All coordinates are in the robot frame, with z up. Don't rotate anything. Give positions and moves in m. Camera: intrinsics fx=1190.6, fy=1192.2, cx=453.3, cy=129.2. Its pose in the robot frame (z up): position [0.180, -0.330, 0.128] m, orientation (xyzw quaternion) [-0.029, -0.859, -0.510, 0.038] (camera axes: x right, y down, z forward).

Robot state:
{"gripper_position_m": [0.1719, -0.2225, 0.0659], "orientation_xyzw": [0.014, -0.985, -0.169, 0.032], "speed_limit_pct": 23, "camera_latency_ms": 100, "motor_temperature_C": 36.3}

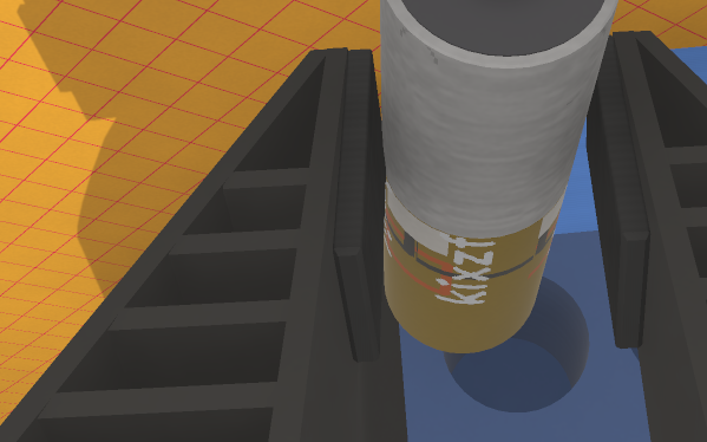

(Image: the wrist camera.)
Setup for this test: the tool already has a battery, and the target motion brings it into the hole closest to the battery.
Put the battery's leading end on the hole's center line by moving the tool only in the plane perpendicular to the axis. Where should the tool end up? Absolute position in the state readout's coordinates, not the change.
[0.1644, -0.2225, 0.0702]
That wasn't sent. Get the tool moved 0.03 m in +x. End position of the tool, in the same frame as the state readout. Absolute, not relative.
[0.2019, -0.2225, 0.0659]
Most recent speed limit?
23%
